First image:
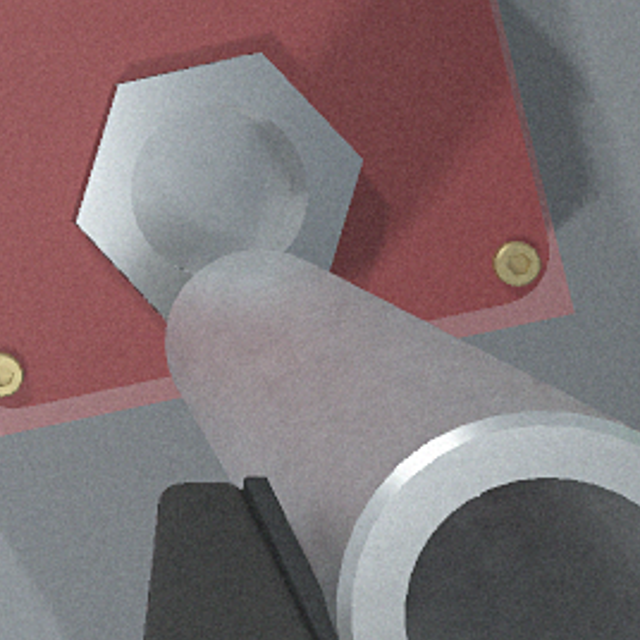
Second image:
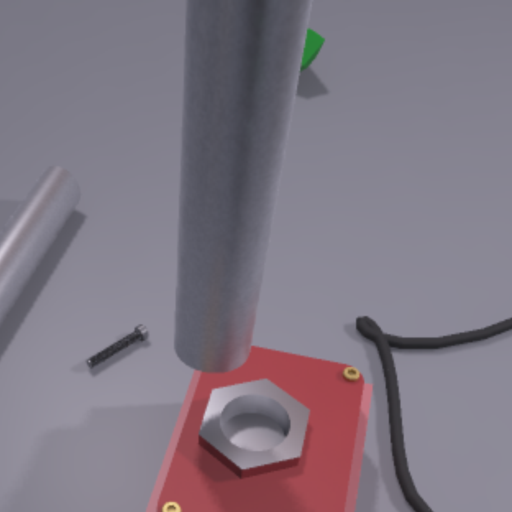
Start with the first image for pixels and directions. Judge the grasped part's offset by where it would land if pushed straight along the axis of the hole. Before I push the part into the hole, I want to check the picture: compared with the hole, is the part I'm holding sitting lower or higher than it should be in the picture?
lower
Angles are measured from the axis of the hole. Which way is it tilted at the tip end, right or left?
right
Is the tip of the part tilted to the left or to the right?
The tip is tilted to the right.
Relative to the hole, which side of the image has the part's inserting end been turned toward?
Right
